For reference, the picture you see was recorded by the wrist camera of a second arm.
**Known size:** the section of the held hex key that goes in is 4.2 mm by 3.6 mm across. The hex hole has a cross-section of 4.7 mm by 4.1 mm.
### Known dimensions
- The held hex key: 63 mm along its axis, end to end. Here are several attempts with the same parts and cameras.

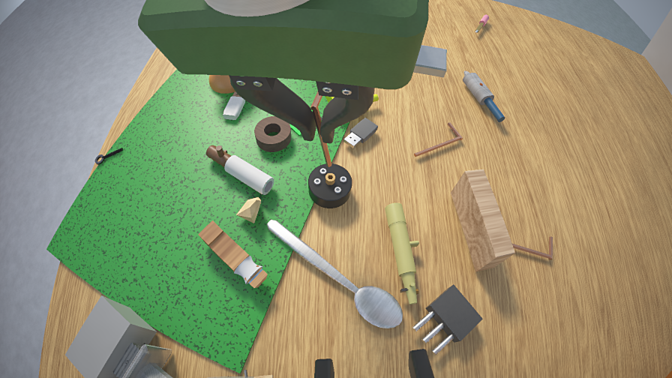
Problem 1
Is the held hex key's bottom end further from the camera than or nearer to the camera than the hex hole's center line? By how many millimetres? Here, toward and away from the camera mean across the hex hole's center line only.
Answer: nearer, 2.9 mm

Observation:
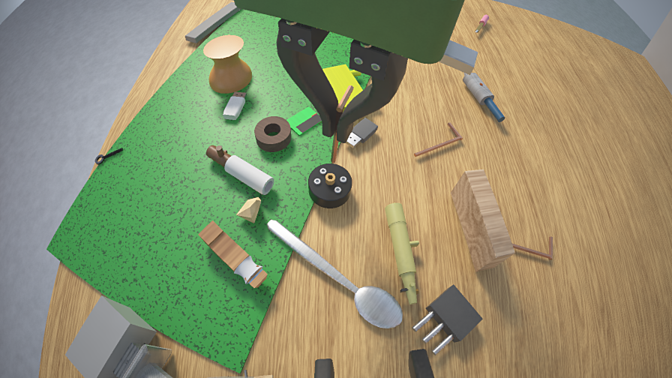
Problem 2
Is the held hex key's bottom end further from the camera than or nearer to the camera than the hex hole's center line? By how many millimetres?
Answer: further, 3.0 mm

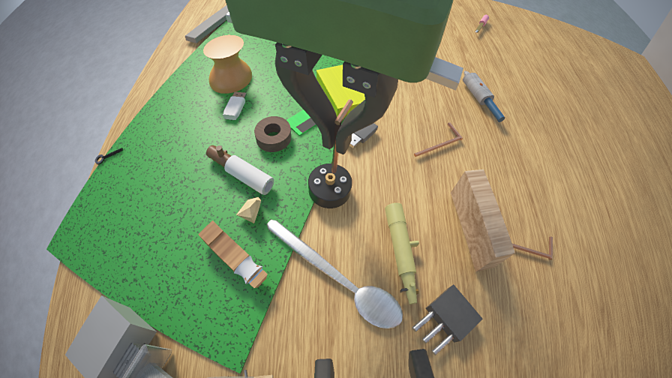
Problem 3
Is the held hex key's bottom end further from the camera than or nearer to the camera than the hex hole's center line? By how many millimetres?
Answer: further, 2.1 mm

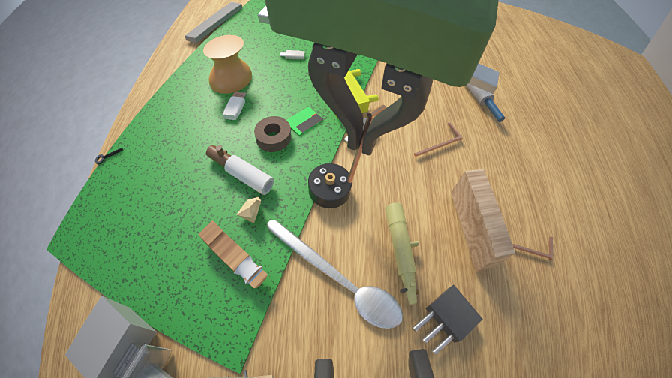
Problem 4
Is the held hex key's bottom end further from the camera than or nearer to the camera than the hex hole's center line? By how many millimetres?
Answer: nearer, 7.5 mm

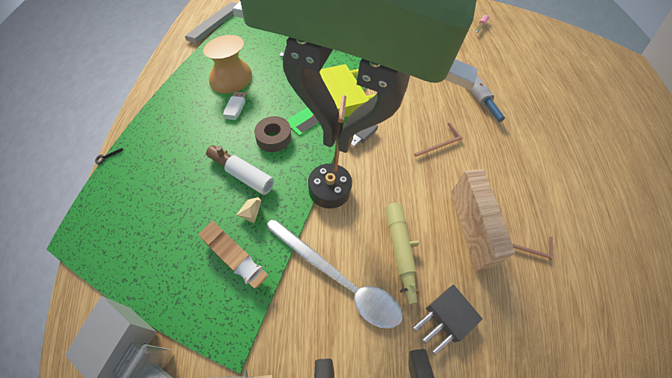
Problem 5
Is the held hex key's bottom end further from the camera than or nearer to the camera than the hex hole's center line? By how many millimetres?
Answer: further, 1.3 mm

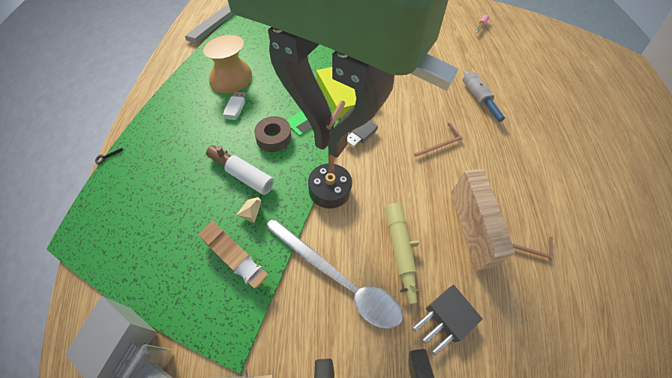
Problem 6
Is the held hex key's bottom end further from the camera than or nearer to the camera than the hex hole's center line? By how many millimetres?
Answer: nearer, 1.5 mm
